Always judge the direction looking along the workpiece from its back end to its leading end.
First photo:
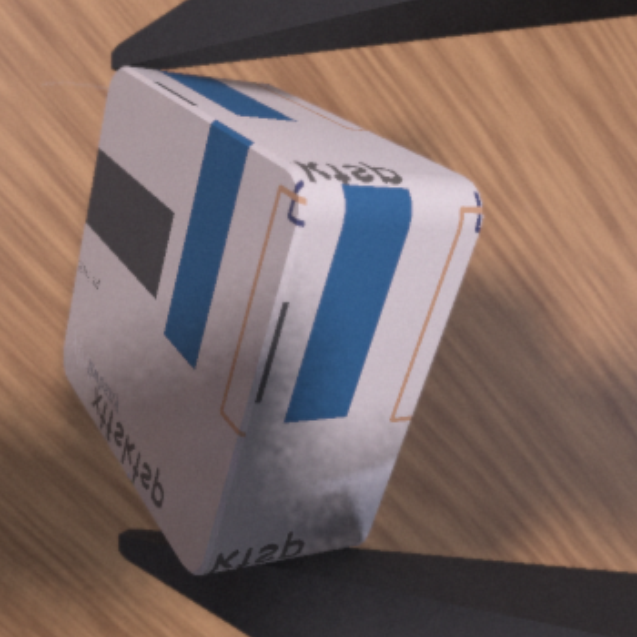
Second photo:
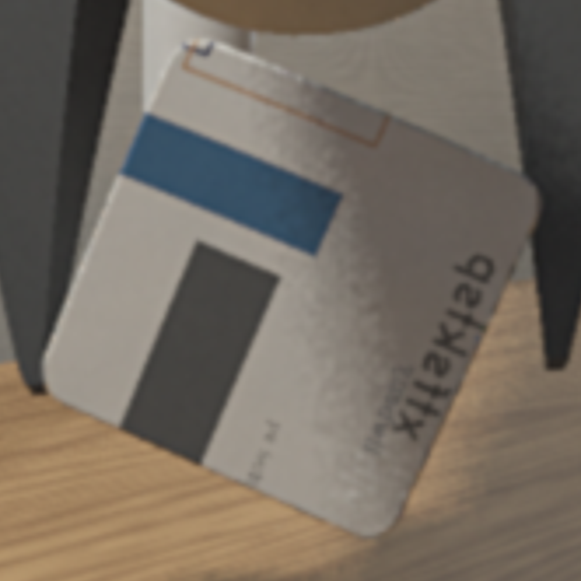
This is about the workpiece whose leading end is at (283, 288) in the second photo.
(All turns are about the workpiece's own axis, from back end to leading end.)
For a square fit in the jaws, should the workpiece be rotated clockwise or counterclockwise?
Clockwise
